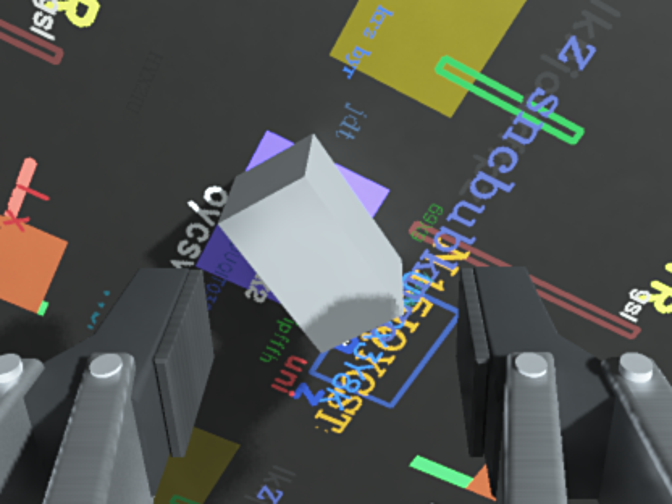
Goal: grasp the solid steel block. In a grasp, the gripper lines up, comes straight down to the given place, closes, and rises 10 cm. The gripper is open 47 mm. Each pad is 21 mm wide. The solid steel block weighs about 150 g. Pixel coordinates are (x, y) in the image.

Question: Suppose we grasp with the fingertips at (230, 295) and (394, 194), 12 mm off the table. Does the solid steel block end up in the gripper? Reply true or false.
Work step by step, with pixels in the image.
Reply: Way in: clear.
The fingers overlap it by 9 mm from their tips.
Width at the pads: 22 mm
Once gripped, the pads press on it head-on.
Weight: about 150 g
Center of mass: (317, 243), 1 mm horizontally from the middle of where it's gripped
The pads can hold that.
Answer: true
